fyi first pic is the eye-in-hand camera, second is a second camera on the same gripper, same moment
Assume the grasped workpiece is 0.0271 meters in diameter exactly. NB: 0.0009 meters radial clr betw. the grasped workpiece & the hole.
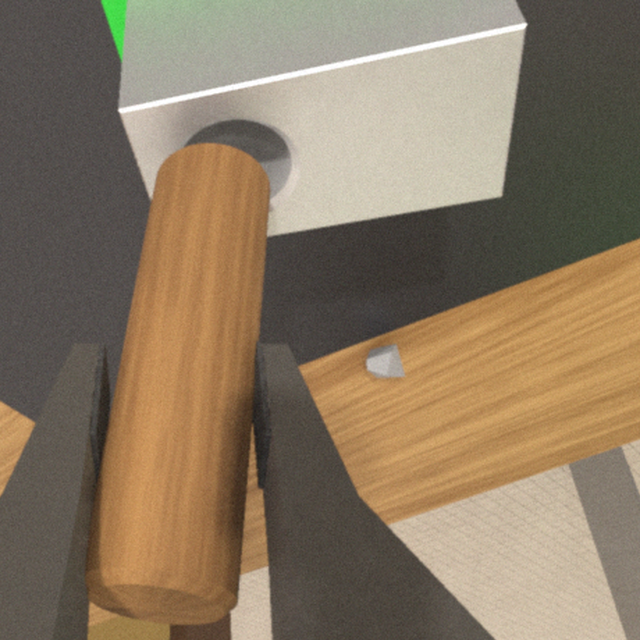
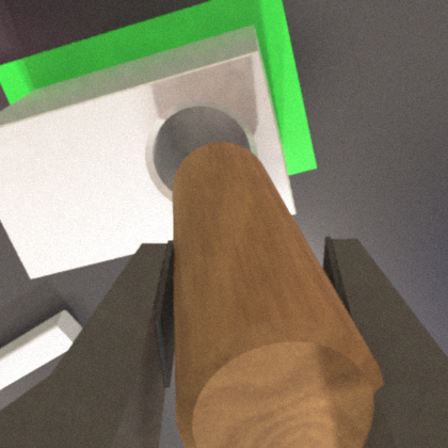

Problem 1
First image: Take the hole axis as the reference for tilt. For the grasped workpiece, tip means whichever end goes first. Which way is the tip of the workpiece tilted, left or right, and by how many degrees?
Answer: Right, 7 degrees
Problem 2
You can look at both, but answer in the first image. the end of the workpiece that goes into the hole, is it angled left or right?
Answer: right
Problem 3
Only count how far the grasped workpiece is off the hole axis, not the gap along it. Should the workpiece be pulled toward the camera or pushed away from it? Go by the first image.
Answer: pushed
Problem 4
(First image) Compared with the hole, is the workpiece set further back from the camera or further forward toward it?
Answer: Further forward
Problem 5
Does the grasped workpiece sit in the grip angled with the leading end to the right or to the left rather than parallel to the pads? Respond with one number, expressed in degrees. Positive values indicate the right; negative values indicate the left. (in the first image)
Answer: 7
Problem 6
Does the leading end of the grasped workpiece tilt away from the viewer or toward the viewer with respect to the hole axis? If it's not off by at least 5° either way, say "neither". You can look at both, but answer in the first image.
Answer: neither
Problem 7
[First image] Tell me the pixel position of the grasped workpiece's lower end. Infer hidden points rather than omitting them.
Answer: (213, 182)
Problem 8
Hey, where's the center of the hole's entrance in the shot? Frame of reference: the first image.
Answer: (234, 173)
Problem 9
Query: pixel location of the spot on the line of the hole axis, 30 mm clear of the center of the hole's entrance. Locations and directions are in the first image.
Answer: (240, 261)
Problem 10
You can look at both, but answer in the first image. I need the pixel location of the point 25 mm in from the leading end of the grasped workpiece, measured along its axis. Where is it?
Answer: (202, 263)
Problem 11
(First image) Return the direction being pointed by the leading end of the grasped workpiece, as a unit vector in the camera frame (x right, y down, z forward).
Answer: [0.12, -0.84, 0.52]
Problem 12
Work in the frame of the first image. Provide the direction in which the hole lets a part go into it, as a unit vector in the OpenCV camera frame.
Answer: [0.00, -0.82, 0.57]
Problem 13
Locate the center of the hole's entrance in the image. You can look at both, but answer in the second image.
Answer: (201, 158)
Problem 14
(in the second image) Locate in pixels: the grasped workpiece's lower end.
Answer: (220, 189)
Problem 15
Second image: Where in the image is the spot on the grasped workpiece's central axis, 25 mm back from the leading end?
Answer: (229, 219)
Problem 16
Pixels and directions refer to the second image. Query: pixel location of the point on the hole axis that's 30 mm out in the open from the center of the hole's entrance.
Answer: (193, 195)
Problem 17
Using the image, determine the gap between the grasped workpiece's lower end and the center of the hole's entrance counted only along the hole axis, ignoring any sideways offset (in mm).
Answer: 10.3
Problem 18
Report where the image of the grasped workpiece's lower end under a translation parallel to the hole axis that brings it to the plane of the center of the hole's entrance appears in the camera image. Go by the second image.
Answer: (222, 177)
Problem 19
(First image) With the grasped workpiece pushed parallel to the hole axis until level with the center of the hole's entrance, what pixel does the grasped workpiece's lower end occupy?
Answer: (212, 154)
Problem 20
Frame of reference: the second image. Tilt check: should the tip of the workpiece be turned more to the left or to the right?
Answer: right
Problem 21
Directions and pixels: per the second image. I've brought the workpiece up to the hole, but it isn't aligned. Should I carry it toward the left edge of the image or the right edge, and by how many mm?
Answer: The left edge, 6.8 mm
